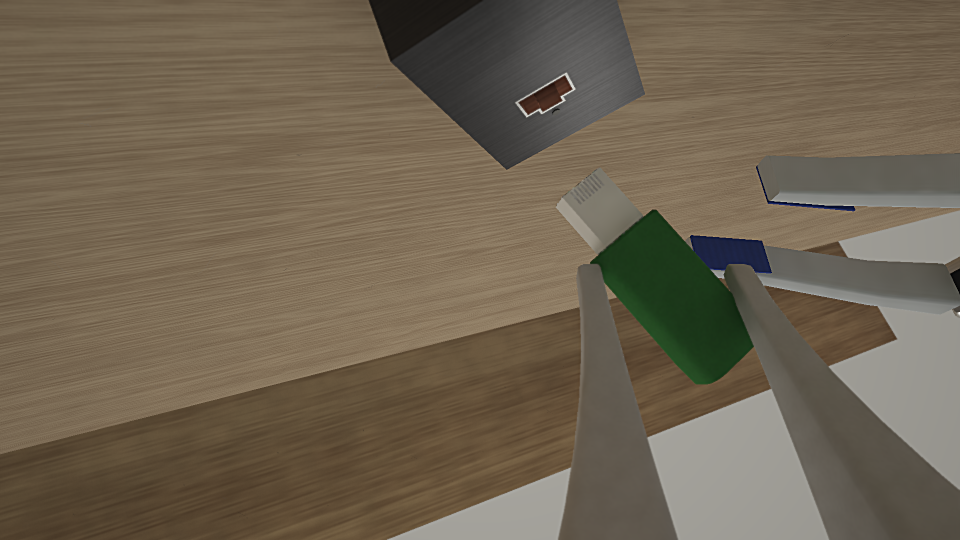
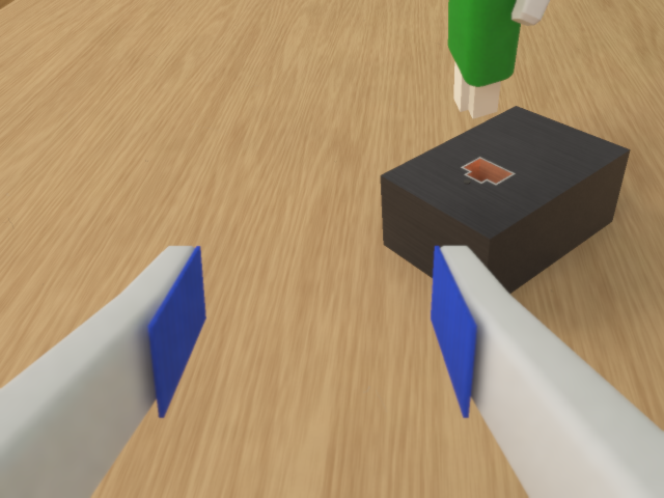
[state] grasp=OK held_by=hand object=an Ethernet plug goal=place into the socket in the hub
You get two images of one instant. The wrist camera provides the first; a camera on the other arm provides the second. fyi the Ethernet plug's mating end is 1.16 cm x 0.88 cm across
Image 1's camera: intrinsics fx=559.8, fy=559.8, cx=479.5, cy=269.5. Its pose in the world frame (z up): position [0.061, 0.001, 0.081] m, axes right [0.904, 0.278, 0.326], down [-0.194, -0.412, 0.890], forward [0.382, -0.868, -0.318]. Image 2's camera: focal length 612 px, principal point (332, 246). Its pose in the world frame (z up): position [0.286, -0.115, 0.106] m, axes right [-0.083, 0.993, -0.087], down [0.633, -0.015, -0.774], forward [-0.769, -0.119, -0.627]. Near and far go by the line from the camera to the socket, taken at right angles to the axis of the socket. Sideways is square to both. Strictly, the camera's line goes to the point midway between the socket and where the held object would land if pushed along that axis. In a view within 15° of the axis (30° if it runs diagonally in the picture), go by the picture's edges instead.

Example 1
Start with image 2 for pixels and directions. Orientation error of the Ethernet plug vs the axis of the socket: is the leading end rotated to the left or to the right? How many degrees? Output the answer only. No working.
1° left

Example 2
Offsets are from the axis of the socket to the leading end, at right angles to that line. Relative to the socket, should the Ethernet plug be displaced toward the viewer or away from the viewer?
Away from the viewer

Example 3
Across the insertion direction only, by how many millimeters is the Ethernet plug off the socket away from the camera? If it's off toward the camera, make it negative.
-1.3 mm

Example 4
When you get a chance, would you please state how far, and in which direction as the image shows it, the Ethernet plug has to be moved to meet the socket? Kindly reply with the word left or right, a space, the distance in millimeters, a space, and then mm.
right 4.3 mm

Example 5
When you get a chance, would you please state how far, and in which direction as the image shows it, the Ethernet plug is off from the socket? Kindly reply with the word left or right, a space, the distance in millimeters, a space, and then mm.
left 4.3 mm

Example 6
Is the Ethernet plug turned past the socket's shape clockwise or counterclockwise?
clockwise

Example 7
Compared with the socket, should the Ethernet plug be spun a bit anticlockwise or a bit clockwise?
anticlockwise

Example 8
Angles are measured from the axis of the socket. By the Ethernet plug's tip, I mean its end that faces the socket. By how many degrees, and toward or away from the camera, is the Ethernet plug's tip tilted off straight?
23 degrees, away from the camera.

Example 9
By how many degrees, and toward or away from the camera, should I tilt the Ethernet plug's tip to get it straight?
23 degrees, toward the camera.
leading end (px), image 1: (576, 186)
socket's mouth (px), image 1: (545, 95)
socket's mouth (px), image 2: (487, 170)
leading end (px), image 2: (476, 99)
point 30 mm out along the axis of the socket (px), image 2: (496, 71)
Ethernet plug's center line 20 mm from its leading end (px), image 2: (481, 42)
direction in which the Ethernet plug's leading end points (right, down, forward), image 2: [0.15, 0.46, 0.87]
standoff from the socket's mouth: 22.6 mm
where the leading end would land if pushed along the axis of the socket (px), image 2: (472, 172)
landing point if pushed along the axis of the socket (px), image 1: (541, 108)
